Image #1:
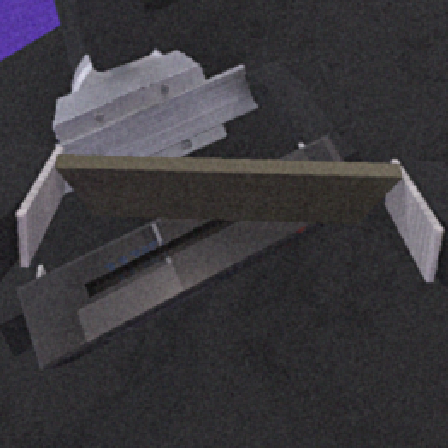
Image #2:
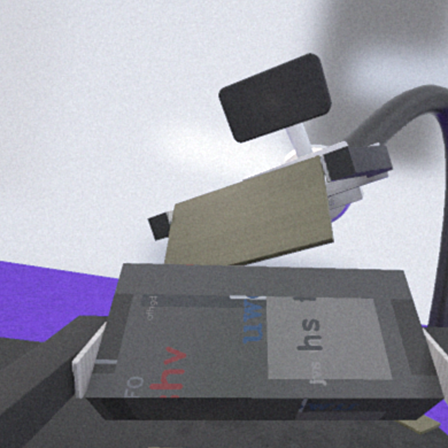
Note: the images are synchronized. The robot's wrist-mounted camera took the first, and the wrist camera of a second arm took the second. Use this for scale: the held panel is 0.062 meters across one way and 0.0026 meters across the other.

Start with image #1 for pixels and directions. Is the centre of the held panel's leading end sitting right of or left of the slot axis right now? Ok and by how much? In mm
4 mm right

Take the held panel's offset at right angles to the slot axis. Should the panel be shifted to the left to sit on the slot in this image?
Yes

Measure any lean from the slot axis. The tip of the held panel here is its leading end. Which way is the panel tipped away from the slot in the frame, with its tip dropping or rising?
dropping

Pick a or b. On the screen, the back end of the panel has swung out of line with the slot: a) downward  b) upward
b

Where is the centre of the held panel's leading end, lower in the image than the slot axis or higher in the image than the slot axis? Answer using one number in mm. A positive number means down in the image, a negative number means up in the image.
-2

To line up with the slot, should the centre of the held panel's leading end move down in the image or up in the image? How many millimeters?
2 mm down

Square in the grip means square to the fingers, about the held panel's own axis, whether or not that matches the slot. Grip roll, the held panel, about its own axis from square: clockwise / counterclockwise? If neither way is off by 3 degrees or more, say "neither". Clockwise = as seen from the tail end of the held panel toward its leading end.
neither

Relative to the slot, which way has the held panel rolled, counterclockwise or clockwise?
clockwise
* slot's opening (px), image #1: (209,228)
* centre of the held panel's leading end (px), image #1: (225,214)
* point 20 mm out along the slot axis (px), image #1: (211,214)
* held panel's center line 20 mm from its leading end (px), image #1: (226,192)
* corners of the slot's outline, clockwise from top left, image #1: (84,284), (315,167), (322,178), (89,297)
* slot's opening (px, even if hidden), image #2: (254,279)
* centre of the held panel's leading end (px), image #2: (241,264)
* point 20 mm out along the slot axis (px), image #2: (254,232)
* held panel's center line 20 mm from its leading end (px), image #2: (242,217)
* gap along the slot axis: 5 mm
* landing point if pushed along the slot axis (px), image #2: (240,277)
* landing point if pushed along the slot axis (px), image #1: (224,218)

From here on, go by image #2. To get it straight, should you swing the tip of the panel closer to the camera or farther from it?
closer

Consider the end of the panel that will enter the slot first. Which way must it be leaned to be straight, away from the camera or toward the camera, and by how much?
Toward the camera, 4°
